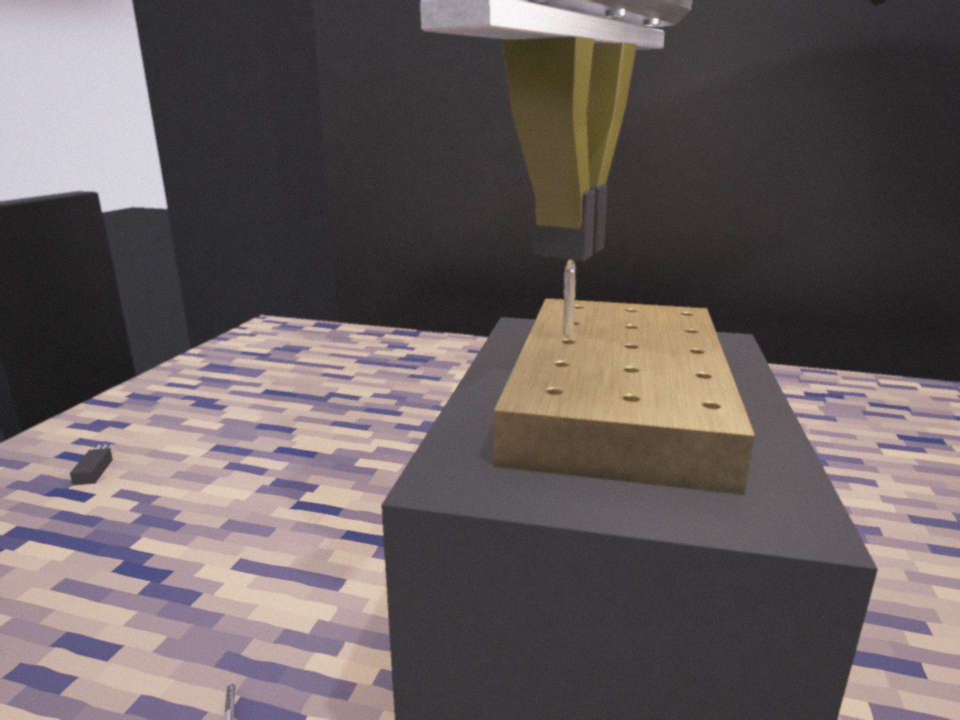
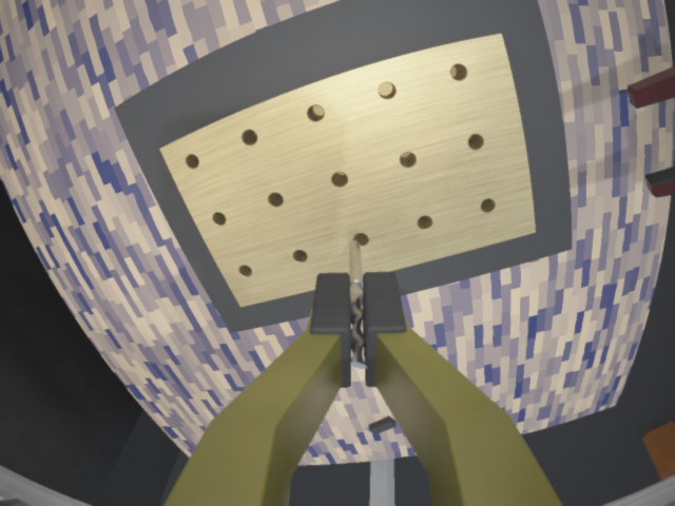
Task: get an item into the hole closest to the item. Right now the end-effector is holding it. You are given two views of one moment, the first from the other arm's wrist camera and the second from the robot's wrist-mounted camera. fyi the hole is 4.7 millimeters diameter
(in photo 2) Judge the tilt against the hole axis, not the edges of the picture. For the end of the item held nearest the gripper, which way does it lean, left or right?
right
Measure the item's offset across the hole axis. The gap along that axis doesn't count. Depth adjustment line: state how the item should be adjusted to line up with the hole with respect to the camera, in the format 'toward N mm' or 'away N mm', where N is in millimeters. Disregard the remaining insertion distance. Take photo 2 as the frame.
toward 0.9 mm
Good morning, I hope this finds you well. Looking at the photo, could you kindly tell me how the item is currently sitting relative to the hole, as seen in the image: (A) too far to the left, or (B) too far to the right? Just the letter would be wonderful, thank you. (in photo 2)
A
